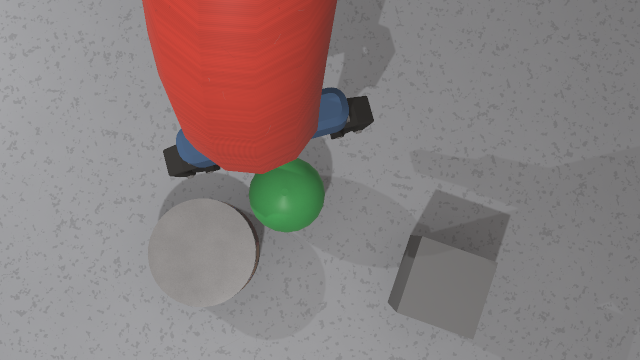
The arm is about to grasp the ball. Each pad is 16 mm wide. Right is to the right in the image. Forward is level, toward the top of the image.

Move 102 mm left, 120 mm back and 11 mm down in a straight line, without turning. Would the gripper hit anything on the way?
Yes
